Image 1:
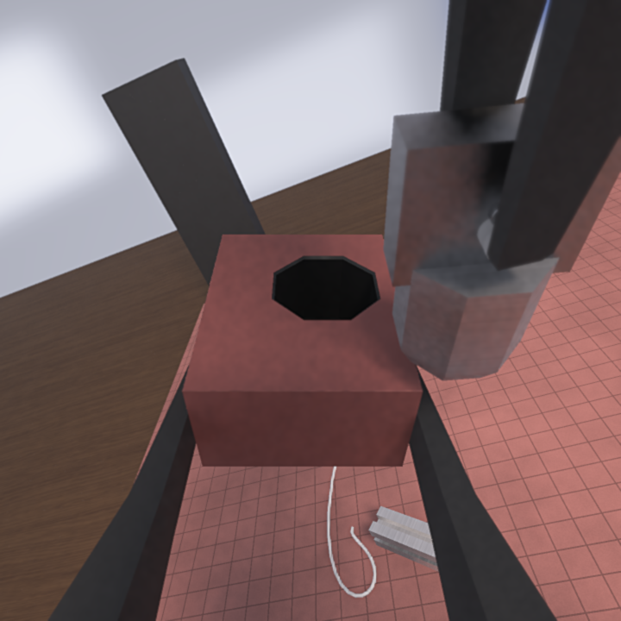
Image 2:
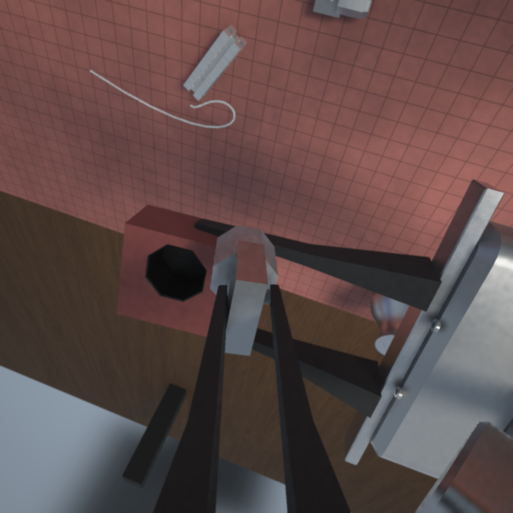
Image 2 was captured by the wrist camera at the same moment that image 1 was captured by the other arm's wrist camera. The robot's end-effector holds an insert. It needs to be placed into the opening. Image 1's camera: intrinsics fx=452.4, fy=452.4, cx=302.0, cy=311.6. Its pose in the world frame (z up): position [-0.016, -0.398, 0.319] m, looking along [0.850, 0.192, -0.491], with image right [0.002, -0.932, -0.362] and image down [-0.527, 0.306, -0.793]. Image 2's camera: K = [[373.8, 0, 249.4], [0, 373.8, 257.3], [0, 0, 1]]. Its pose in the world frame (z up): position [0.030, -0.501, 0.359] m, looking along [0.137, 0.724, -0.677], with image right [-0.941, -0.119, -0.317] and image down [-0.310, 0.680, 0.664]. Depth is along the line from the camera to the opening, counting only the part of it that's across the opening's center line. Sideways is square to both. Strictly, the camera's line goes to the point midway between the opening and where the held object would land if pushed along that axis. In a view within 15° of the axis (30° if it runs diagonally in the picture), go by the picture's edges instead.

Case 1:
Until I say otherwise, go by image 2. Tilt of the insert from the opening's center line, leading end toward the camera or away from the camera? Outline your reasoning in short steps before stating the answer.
Leading end at (244, 246)
30 mm back along its center line: (243, 295)
If it were straight, that would be at (231, 285)
The difference has a component of 3.8 px away from the camera
At about 2.96 px/mm, that's 3.8 / 2.96 = 1.3 mm
Its tail end leans asin(1.3 / 30) = 2° that way, so its leading end points toward the camera
=> Toward
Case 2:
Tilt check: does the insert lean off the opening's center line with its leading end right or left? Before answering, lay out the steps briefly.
Leading end at (244, 246)
30 mm back along its center line: (243, 295)
If it were straight, that would be at (231, 285)
The difference has a component of 15.0 px right
At about 3.39 px/mm, that's 15.0 / 3.39 = 4.4 mm
Its tail end leans asin(4.4 / 30) = 8° that way, so its leading end points left
=> Left
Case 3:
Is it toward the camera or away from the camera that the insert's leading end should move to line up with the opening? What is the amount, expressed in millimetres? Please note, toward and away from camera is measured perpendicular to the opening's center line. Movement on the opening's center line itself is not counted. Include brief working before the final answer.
Image 2: leading end at (244, 246), opening at (175, 273)
Image 1: leading end at (449, 343), opening at (325, 285)
Let g be the gap along the axis, d the offset away from image 2's camera, and s the offset to the right in image 2
s ≈ 18.7 mm
In image 2 it looks -21.3 mm out along the axis: 0.53 g + 0.84 d - 0.1 s = -21.3
In image 1 it looks -9.7 mm out along the axis: 0.8 g + 0.1 d - 0.6 s = -9.7
Solving: g = 5.2 mm, d = -26.4 mm
=> 26.4 mm away
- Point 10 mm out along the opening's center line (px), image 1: (326, 248)
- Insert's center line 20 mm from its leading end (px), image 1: (472, 261)
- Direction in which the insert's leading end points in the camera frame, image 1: [0.07, 0.66, 0.75]
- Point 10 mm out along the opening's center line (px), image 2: (168, 286)
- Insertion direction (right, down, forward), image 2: [0.11, -0.42, 0.90]
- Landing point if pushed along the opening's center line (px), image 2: (245, 240)
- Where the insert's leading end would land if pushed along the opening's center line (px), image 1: (443, 362)
